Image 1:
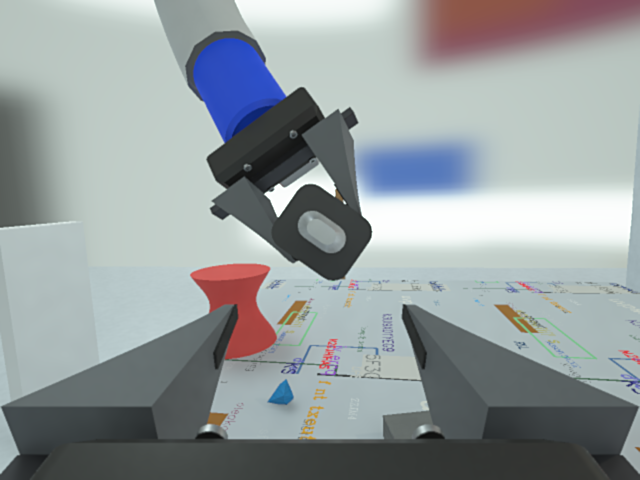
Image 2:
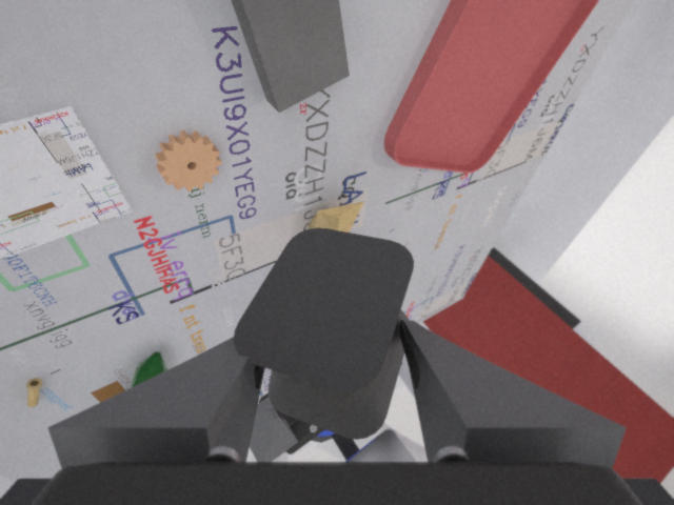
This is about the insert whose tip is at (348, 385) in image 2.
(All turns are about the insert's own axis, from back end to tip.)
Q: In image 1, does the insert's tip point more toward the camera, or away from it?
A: toward
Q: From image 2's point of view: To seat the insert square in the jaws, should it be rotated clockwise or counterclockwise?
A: counterclockwise
